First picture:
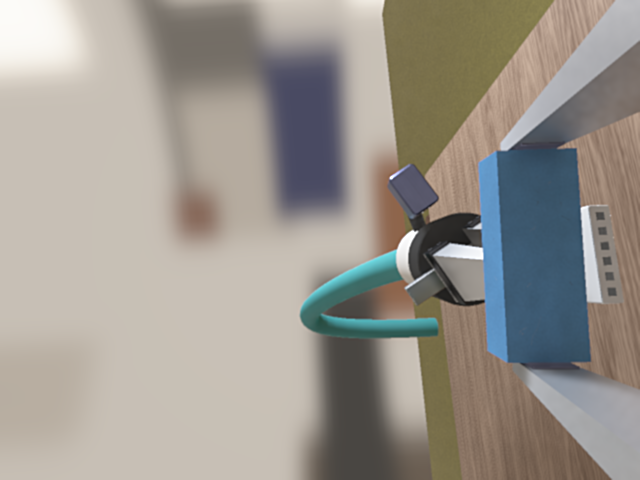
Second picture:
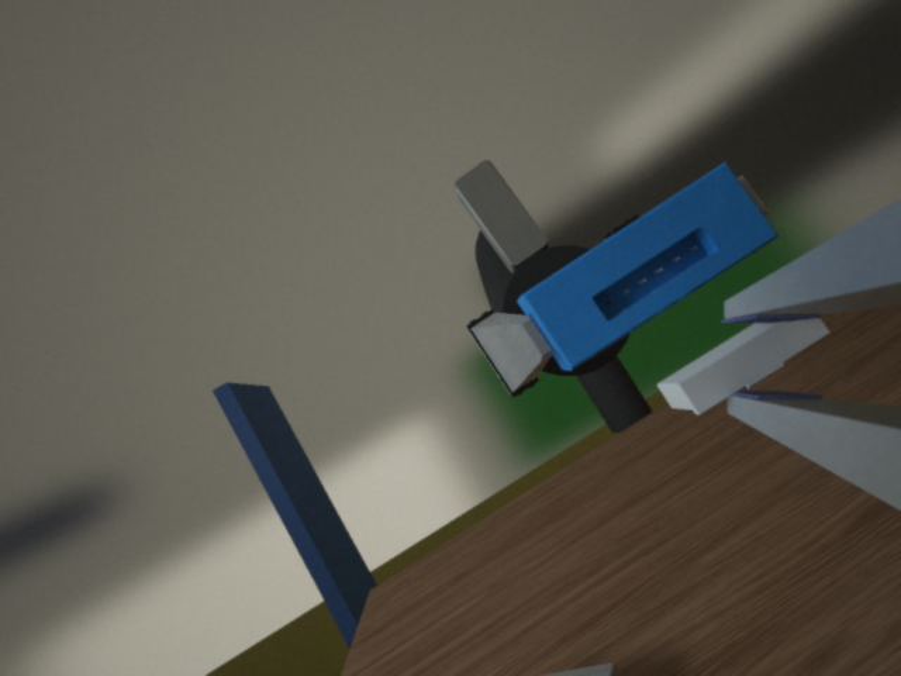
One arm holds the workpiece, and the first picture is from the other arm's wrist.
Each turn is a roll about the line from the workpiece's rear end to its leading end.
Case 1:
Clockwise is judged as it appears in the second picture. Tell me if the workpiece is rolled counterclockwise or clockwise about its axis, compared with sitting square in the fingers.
Counterclockwise
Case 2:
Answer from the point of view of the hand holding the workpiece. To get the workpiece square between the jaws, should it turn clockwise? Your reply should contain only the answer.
Yes
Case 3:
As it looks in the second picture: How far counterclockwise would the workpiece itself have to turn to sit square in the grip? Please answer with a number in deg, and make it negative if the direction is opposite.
-31
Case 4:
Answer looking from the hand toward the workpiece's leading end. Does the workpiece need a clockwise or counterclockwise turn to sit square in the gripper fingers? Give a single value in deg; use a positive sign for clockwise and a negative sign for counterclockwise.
31
